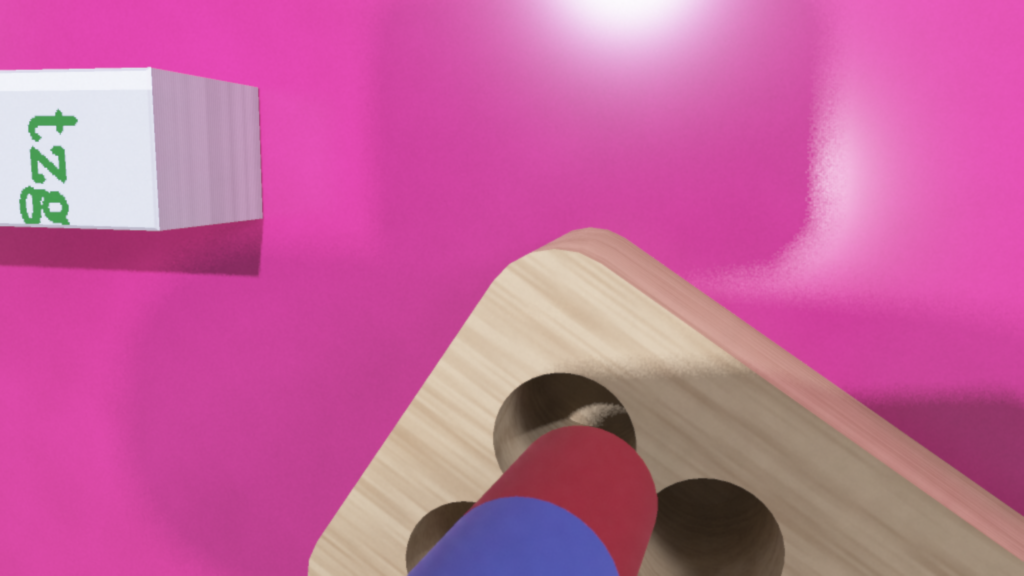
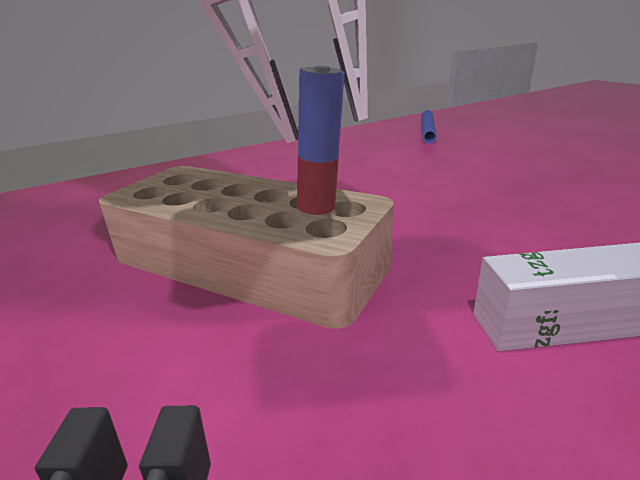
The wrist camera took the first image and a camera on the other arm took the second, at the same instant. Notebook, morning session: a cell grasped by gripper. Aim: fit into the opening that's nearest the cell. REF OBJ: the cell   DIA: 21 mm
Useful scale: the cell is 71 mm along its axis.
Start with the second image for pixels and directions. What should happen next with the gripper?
Tilt the cell's tail end 5.0° left, pivoting on its leading end. Move the cell 5.1 mm right and 3.1 mm towards the camera. Then slide it straight in.
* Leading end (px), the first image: (583, 496)
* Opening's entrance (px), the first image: (563, 443)
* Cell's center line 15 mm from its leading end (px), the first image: (558, 538)
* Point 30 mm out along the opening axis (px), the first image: (525, 524)
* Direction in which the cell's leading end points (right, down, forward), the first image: [0.30, -0.10, 0.95]
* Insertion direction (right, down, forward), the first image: [0.22, -0.14, 0.97]
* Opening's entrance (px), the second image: (326, 227)
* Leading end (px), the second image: (315, 206)
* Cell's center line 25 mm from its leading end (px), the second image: (317, 162)
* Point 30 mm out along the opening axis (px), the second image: (324, 176)
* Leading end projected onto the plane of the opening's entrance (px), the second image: (316, 225)
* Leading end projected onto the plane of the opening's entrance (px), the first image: (593, 466)
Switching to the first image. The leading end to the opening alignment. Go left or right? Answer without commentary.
Left
